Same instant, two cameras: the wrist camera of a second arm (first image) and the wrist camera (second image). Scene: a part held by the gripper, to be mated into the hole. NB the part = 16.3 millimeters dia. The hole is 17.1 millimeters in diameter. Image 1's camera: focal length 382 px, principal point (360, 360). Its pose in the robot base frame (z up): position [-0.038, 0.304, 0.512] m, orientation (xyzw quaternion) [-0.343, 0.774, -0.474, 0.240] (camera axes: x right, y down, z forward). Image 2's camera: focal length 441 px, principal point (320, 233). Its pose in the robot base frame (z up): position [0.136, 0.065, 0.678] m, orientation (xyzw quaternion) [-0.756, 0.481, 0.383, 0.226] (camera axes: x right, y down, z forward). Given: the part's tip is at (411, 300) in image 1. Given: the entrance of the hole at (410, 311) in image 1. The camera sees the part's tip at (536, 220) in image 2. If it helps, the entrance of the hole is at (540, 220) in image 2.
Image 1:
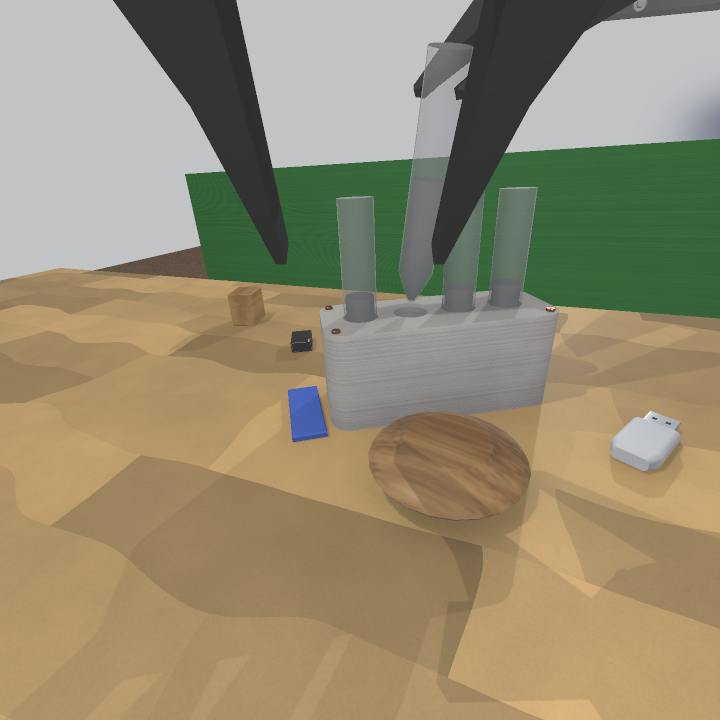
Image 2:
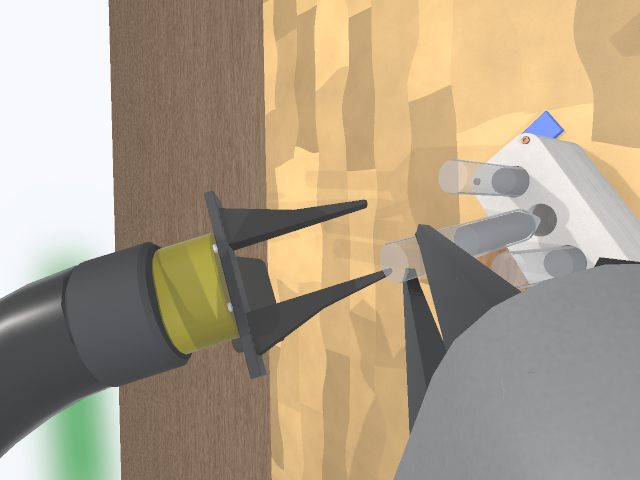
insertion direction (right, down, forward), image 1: [0.05, 0.90, 0.43]
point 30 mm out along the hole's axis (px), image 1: (410, 251)
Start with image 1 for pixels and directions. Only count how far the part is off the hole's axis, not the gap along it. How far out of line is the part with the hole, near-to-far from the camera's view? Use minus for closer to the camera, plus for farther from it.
+1.0 mm
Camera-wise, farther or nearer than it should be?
Farther
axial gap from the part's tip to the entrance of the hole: 5.6 mm
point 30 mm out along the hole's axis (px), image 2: (508, 220)
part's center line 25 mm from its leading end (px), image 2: (507, 229)
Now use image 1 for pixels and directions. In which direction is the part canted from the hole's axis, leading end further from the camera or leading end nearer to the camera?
further
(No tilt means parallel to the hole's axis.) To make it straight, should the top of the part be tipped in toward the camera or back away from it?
It should be tipped 7 degrees back away from the camera.
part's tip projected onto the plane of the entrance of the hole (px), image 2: (542, 220)
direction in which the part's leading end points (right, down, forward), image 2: [0.83, -0.18, 0.53]
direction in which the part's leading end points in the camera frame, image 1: [-0.07, 0.83, 0.55]
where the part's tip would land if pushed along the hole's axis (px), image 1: (410, 311)
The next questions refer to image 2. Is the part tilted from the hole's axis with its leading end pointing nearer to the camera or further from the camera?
nearer
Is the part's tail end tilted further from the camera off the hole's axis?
yes
